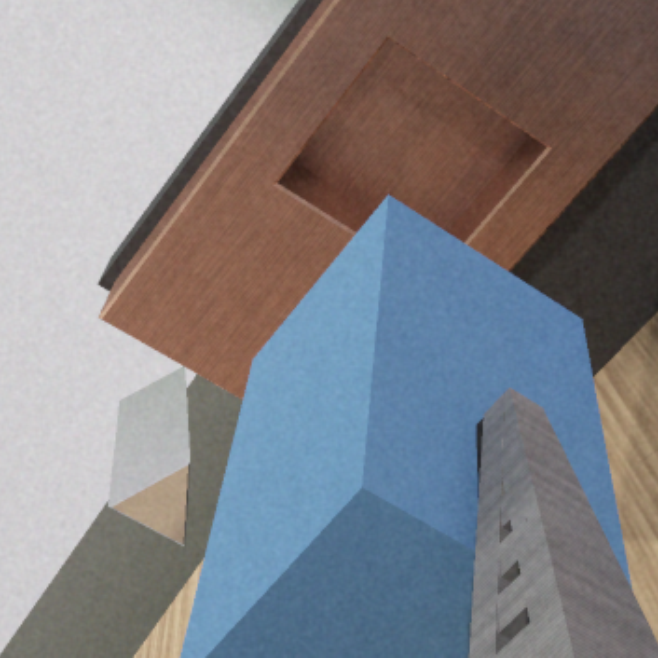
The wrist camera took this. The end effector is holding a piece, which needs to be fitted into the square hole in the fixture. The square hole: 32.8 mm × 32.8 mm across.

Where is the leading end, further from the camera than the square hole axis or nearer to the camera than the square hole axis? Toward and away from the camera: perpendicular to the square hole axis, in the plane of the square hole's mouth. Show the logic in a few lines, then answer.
Leading end at (416, 339), square hole at (411, 166)
Gap along the axis ≈ 44.6 mm
Pushed straight in, it lands at (421, 182)
Its miss has a component of 15.3 px further from the camera
Scale that way ≈ 5.22 px/mm
Offset = 15.3 / 5.22 = 2.9 mm
=> Further
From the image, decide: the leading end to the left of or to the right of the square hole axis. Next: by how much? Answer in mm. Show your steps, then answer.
Leading end at (416, 339), square hole at (411, 166)
Gap along the axis ≈ 44.6 mm
Pushed straight in, it lands at (421, 182)
Its miss has a component of 11.3 px to the right
Scale that way ≈ 5.9 px/mm
Offset = 11.3 / 5.9 = 1.9 mm
=> Right, 1.9 mm
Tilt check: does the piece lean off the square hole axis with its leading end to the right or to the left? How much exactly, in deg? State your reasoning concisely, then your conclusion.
Leading end at (416, 339)
30 mm back along its center line: (410, 500)
If it were straight, that would be at (410, 500)
The difference has a component of 0.1 px to the left
At about 8.97 px/mm, that's 0.1 / 8.97 = 0.0 mm
Its rear end leans asin(0.0 / 30) = 0° that way
=> 0°
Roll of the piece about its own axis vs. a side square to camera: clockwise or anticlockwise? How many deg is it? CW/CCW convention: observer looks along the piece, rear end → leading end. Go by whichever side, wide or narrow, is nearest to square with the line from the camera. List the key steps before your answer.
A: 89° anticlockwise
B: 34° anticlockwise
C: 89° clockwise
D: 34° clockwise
Across its leading end, its midline runs from (318, 279) to (509, 396)
Square to the camera, that would run from (298, 335) to (533, 343)
So it's rolled about 34° clockwise
=> D
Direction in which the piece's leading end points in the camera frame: [0.00, -0.41, 0.91]
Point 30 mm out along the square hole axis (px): (405, 262)
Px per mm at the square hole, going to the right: 5.9
